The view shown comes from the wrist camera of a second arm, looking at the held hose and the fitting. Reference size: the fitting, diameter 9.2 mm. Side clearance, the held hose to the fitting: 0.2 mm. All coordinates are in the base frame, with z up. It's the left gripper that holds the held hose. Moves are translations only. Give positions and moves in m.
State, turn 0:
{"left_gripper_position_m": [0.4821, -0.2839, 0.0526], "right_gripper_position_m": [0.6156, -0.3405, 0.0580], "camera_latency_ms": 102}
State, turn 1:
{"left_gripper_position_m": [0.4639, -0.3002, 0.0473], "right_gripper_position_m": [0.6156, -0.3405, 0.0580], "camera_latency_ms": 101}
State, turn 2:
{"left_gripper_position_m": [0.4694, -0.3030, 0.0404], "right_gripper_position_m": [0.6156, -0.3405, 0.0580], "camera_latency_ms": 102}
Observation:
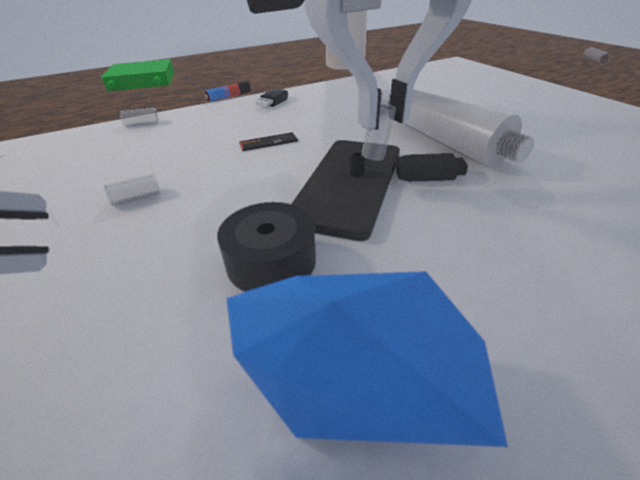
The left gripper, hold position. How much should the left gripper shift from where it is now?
[0.0000, 0.0000, 0.0000]
